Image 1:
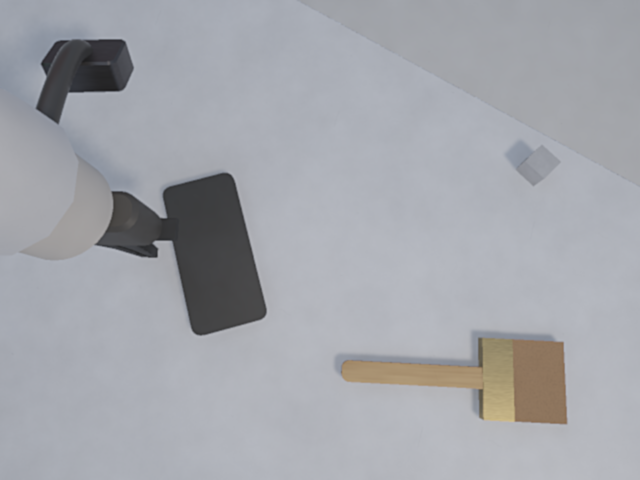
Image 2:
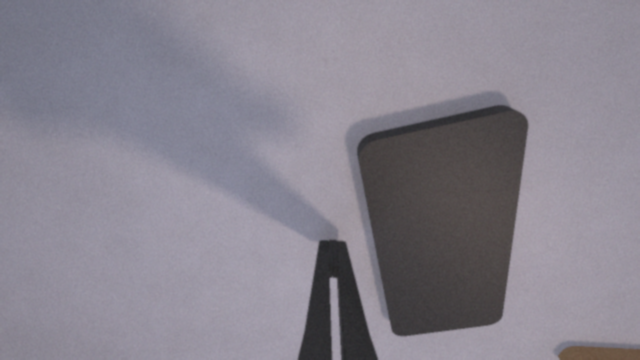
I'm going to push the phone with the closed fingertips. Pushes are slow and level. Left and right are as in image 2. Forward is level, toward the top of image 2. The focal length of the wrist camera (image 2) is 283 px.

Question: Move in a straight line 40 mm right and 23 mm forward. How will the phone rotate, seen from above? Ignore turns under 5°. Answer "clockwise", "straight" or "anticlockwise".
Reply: clockwise
